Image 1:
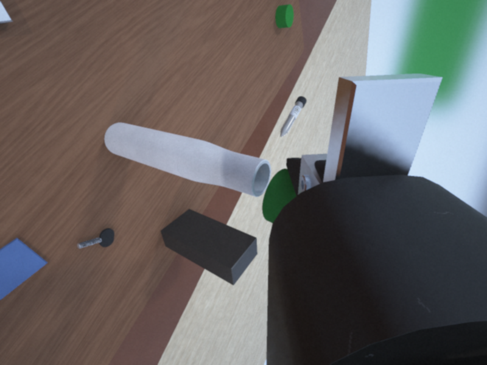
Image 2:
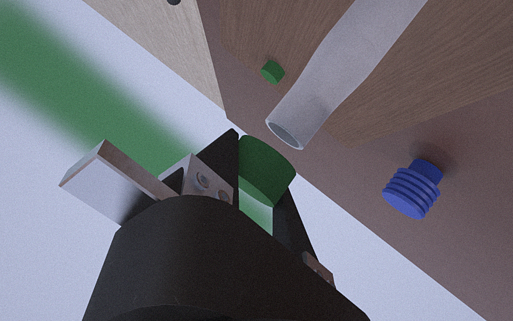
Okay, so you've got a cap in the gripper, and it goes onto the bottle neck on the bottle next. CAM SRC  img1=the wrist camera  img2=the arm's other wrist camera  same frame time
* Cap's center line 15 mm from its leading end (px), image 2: [246, 186]
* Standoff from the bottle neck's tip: 11.6 mm
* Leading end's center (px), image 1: [277, 194]
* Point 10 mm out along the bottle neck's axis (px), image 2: [268, 153]
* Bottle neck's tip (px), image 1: [262, 178]
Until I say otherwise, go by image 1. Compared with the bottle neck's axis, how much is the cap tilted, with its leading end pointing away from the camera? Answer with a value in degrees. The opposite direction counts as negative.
4
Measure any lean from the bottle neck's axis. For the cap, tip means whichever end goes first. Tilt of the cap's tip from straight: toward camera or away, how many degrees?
Away, 4°
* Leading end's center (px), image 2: [268, 155]
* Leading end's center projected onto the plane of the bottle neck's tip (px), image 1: [256, 188]
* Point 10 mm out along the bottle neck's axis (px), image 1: [280, 183]
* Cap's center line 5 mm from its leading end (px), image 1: [287, 198]
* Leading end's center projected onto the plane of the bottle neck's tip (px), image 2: [287, 133]
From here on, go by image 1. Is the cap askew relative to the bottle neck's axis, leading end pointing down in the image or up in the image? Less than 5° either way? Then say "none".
none
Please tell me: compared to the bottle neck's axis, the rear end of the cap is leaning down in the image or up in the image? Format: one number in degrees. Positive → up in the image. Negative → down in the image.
-3
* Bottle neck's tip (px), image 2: [283, 135]
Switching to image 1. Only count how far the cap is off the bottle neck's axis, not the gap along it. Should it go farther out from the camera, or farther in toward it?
Farther out from the camera, 3.2 mm.
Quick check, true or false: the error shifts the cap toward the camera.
True
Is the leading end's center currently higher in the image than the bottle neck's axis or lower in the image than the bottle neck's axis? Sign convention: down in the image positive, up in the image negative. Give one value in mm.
5.5
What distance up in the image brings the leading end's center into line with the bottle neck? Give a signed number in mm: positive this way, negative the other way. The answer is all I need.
5.5
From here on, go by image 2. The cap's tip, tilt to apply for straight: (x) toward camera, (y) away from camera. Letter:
x
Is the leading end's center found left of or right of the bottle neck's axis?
Right
